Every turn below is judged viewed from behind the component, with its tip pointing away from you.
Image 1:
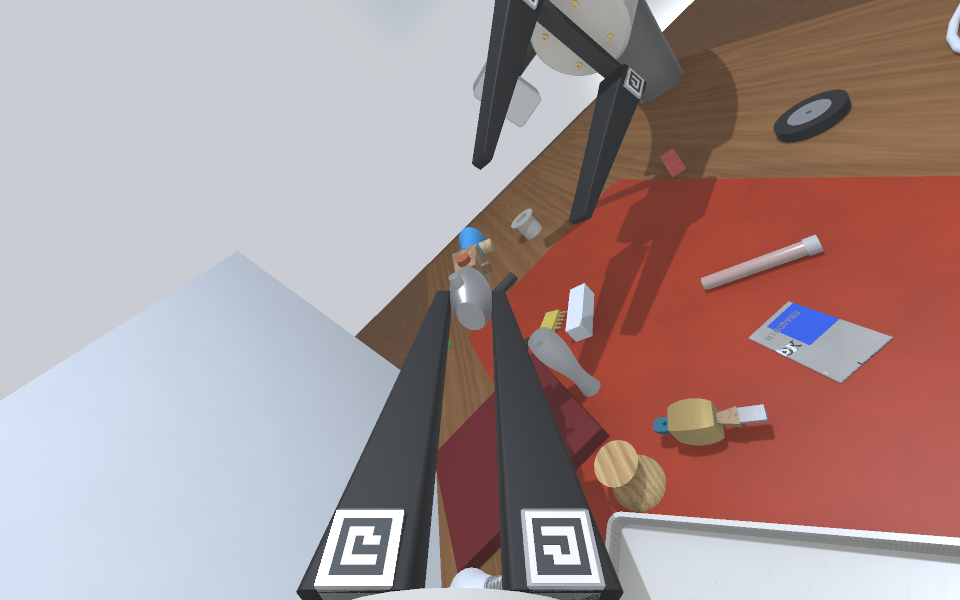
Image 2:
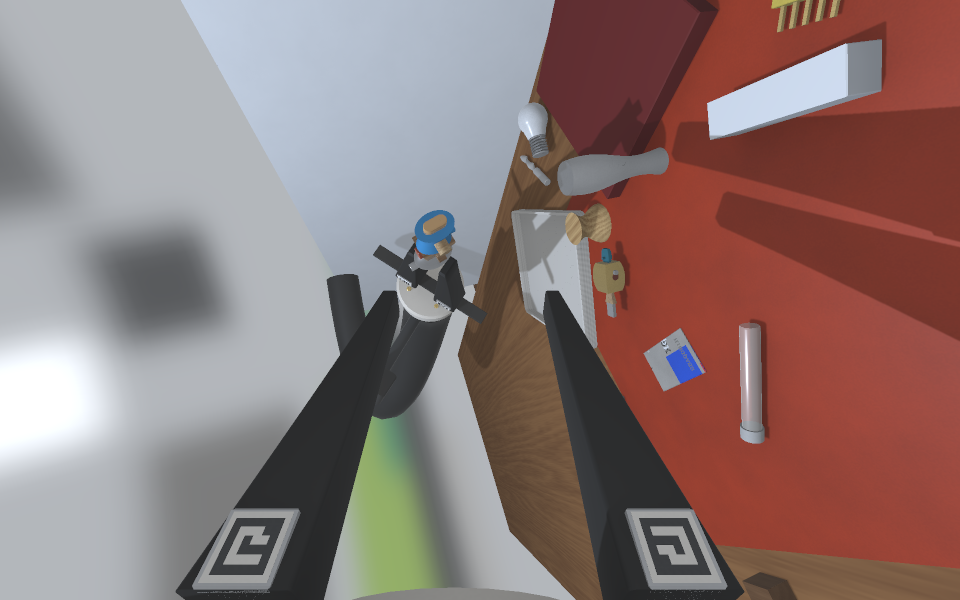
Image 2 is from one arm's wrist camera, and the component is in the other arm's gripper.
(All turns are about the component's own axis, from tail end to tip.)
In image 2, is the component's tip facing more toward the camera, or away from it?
Toward
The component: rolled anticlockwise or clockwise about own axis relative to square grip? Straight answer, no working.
Anticlockwise
